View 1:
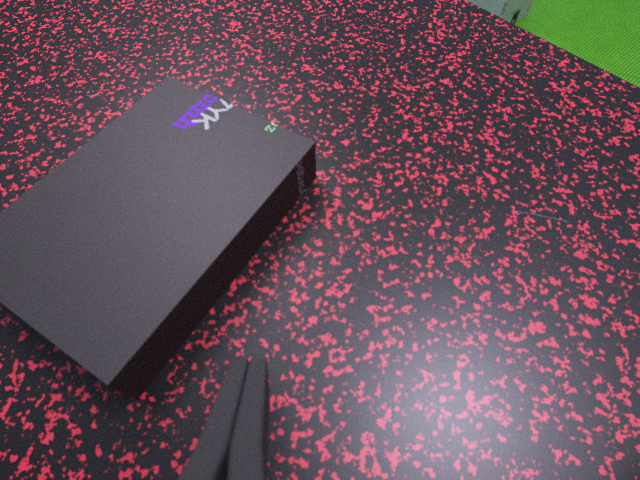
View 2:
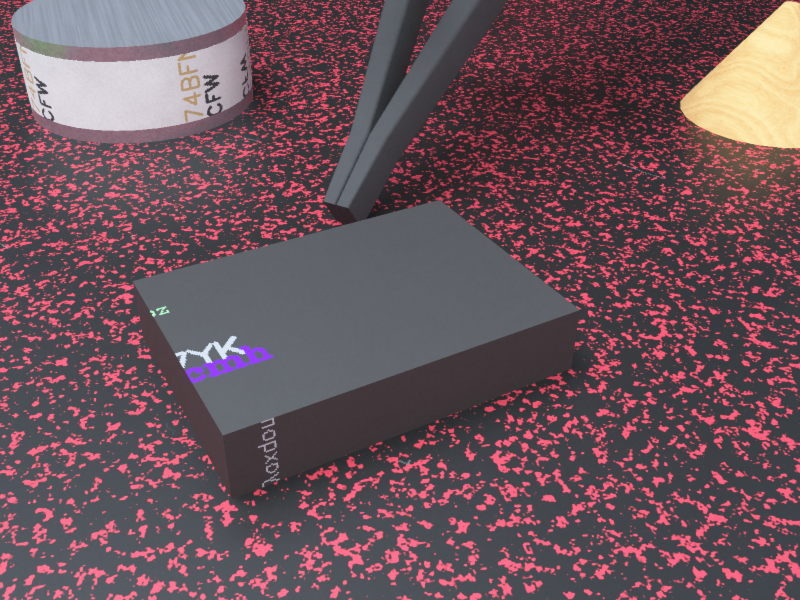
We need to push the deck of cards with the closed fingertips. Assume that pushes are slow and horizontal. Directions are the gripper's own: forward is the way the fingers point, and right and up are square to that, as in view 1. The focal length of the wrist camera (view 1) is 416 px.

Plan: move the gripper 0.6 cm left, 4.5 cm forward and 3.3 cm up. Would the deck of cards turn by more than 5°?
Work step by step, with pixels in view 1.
The push goes from (251, 380) to (246, 202).
In view 1, it goes mostly up.
The center of mass is at (155, 212). Projected to the push's height, it's at (158, 217).
The push's line passes right of the center of mass.
Pushing up, right of the center of mass, turns it counterclockwise.
Answer: Yes.

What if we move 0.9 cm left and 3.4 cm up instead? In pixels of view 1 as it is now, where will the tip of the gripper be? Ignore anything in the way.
(197, 257)
